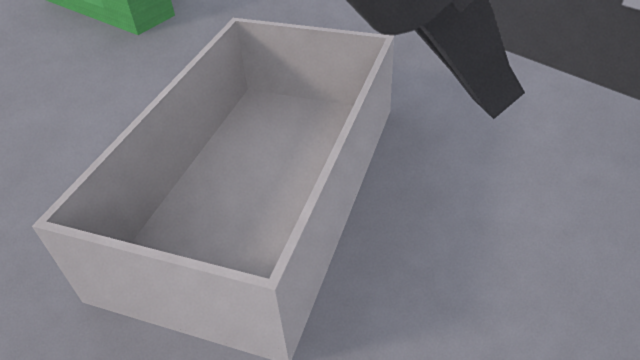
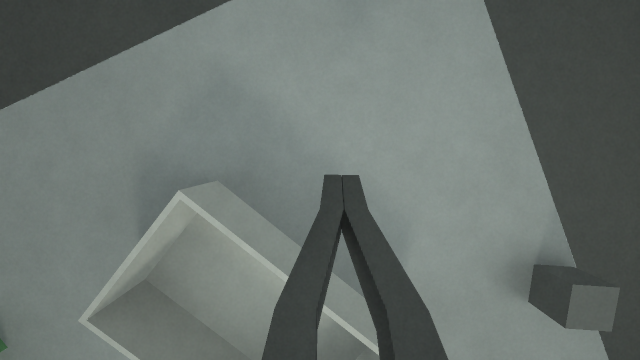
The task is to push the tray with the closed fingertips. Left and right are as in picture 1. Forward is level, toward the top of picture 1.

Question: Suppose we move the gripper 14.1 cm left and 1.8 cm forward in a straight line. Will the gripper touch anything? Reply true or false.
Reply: false
